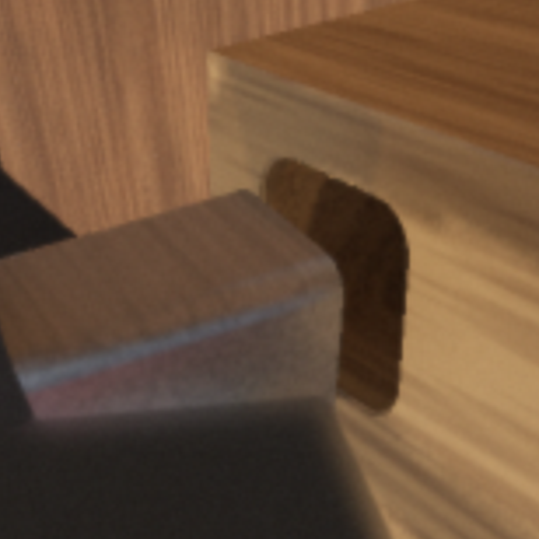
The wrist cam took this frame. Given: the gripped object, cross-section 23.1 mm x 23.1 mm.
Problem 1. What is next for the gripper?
Swing the gripped object's rear end 6° toward the viewer, pivoting on its leading end. Twist it 6° anticlockwise, as seen from its rear end. Shift the gripped object 1.6 mm away from the viewer. Then push it straight in.
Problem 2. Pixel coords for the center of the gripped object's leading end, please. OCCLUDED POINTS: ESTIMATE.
[287, 307]
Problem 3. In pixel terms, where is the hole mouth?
[325, 285]
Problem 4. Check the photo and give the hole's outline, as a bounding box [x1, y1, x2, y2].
[261, 148, 409, 428]
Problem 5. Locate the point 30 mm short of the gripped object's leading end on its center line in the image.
[46, 383]
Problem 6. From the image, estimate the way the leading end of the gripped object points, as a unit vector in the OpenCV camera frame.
[0.93, -0.30, 0.19]
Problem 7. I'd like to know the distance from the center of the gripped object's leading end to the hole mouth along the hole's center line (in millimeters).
6.8 mm
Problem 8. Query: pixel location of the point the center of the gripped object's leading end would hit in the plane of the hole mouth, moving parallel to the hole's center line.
[336, 291]
